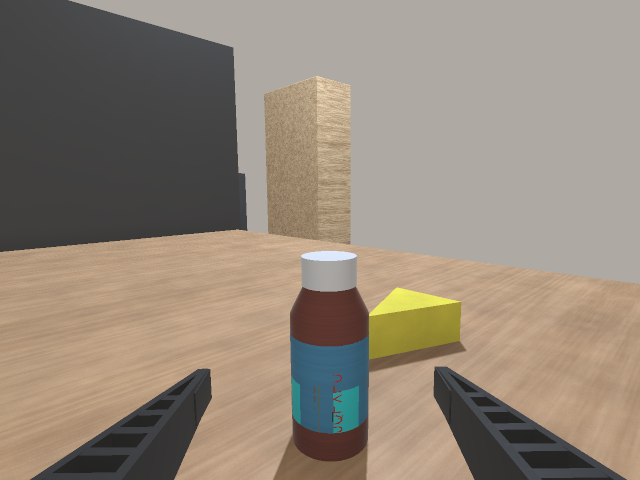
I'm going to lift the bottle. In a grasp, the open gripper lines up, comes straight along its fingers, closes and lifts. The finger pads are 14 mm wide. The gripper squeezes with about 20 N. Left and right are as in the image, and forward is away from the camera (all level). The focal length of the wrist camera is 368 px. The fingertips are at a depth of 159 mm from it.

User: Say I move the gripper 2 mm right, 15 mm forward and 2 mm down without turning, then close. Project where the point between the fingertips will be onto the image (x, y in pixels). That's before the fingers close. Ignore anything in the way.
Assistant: [327, 369]

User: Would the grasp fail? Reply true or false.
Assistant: true

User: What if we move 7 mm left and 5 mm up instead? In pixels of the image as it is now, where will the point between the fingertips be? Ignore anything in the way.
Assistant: [305, 372]

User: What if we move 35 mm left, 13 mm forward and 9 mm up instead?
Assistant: [246, 351]

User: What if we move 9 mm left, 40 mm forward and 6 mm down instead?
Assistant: [305, 354]

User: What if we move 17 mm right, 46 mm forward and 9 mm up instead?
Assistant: [351, 324]
